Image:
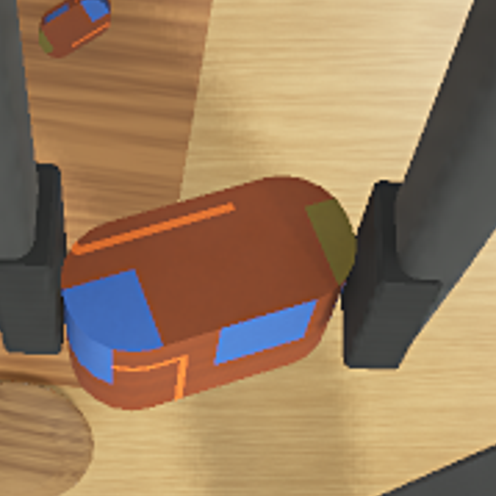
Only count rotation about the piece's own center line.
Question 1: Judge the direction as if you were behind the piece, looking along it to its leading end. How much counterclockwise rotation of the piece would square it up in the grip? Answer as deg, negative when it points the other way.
-21
